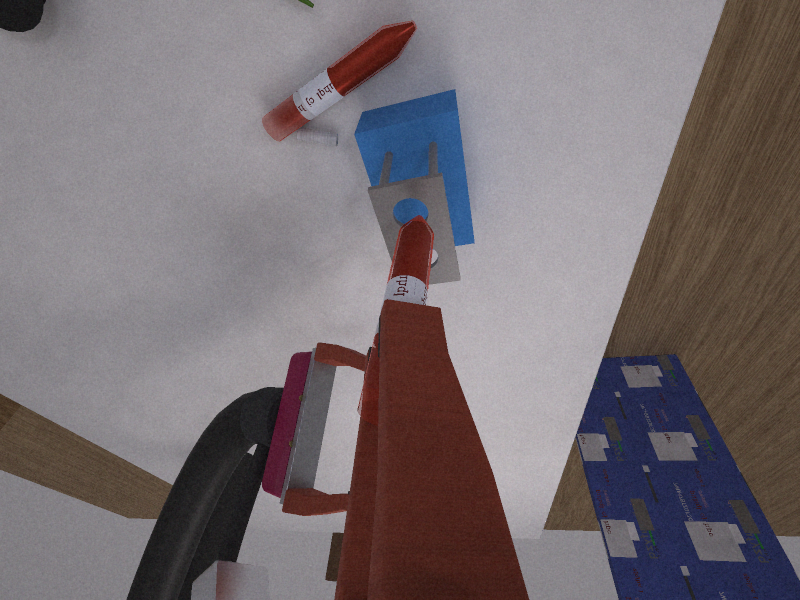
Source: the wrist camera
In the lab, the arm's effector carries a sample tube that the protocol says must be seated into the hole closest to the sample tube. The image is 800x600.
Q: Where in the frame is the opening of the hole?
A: (410, 214)

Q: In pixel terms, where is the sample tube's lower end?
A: (419, 218)

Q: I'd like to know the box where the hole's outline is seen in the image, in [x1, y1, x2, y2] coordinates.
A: [392, 198, 428, 228]

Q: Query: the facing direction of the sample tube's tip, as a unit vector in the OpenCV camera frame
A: [0.13, -0.70, 0.70]

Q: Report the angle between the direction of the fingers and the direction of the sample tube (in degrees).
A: 9

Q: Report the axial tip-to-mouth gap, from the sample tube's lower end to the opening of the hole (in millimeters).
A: 8.3

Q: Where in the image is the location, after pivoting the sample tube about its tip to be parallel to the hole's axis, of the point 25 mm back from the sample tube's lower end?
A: (417, 250)

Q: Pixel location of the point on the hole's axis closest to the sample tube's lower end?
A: (409, 223)

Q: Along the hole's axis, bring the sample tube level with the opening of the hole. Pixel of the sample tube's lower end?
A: (419, 209)

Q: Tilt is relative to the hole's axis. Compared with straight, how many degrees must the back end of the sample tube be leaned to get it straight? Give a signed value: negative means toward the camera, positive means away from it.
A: +2°

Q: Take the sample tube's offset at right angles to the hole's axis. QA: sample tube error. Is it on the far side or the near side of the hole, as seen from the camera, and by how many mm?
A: Near side, 3.0 mm
